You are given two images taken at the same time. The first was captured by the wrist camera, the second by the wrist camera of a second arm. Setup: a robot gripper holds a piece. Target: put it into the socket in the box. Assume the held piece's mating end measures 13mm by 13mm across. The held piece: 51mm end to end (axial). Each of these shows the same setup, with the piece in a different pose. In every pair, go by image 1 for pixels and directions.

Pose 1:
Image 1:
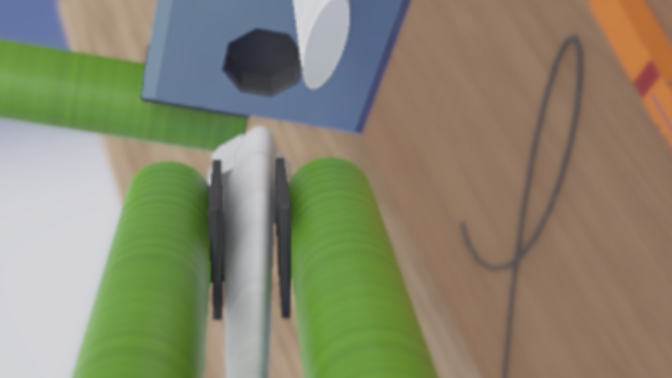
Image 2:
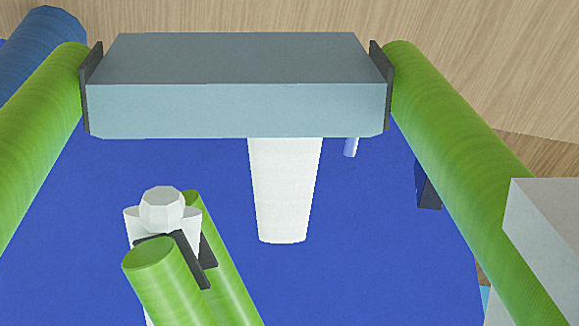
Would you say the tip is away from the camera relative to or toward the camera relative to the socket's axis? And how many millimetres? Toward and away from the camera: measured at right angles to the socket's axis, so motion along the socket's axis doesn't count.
0.3 mm toward

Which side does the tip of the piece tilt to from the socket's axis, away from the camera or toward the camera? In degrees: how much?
0.0°

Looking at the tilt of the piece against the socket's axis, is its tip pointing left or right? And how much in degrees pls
0.0°

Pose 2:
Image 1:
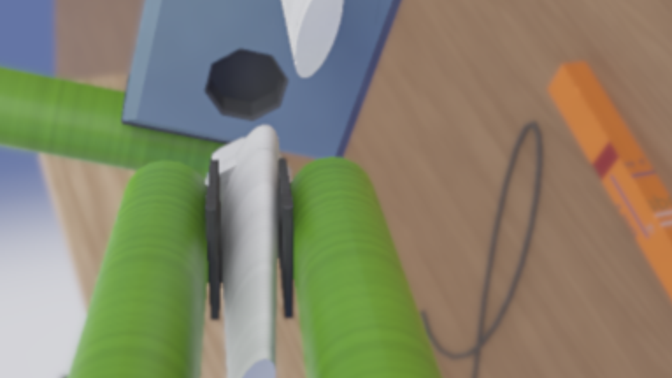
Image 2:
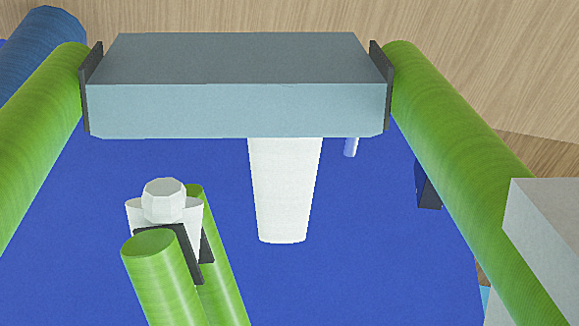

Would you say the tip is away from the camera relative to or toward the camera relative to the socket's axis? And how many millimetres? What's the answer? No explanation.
0.1 mm toward

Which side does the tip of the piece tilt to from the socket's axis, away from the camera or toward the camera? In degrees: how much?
0.0°

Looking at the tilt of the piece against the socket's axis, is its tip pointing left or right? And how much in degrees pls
0.2° right

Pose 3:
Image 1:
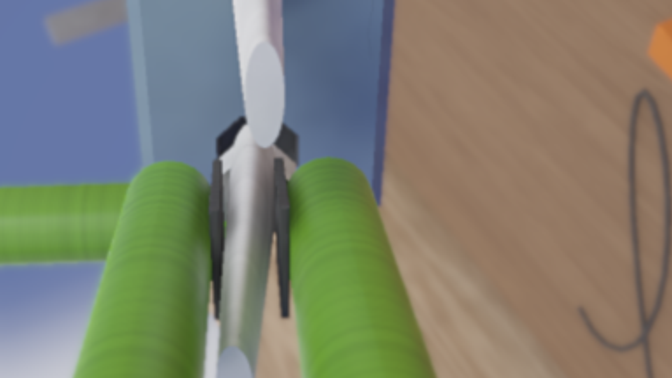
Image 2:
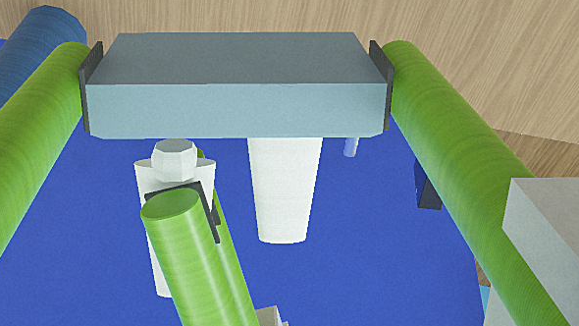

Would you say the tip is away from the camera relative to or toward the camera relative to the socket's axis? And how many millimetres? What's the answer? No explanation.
4.0 mm toward

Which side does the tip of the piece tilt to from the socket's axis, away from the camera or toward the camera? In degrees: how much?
0.3° away

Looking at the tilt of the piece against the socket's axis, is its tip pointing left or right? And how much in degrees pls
4.8° right

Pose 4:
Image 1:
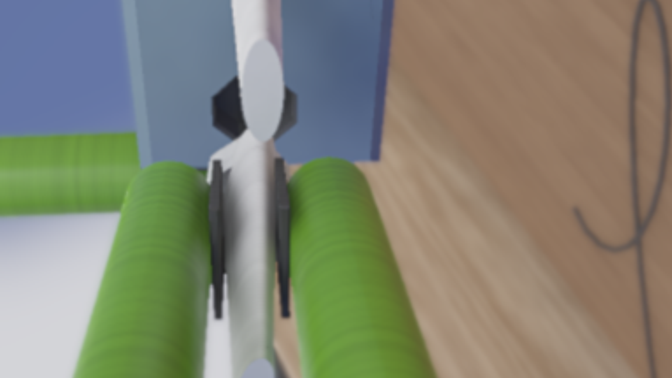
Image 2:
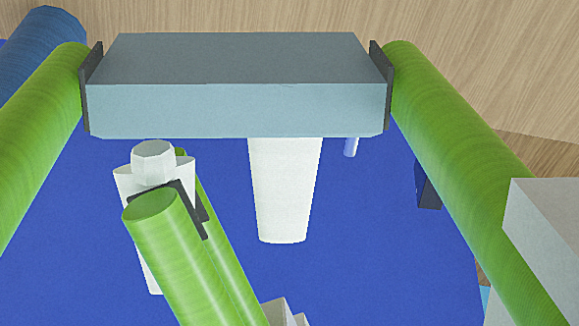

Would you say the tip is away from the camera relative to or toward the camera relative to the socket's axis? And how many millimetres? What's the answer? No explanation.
2.5 mm away

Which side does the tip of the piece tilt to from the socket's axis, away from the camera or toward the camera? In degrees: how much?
4.6° away

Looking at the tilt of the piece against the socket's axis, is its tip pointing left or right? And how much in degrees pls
0.6° right
